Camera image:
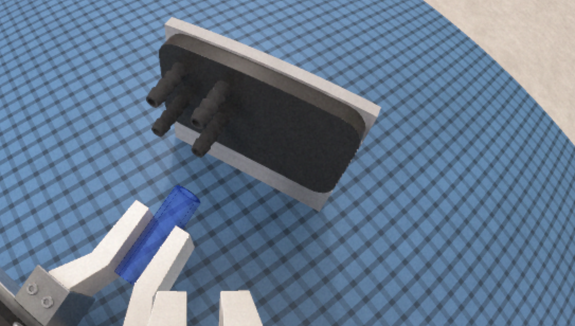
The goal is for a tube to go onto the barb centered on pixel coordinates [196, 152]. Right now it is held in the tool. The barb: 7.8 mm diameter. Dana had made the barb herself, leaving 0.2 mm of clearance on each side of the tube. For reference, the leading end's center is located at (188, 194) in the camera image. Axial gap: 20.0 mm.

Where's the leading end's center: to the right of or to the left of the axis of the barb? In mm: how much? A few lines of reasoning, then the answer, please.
Leading end at (188, 194), barb at (196, 152)
Gap along the axis ≈ 20.0 mm
Pushed straight on, it lands at (213, 157)
Its miss has a component of 16.5 px right
Scale that way ≈ 2.33 px/mm
Offset = 16.5 / 2.33 = 7.1 mm
Answer: Right, 7.1 mm
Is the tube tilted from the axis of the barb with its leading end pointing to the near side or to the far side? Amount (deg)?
Near side, 7°
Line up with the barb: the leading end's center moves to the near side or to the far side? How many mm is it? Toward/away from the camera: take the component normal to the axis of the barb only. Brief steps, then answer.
Leading end at (188, 194), barb at (196, 152)
Gap along the axis ≈ 20.0 mm
Pushed straight on, it lands at (213, 157)
Its miss has a component of 5.5 px to the near side
Scale that way ≈ 1.06 px/mm
Offset = 5.5 / 1.06 = 5.2 mm
Answer: Far side, 5.2 mm
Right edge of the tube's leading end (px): (200, 203)
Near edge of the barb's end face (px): (198, 150)
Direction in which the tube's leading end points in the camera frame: [0.56, -0.78, 0.28]
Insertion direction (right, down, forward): [0.53, -0.75, 0.40]
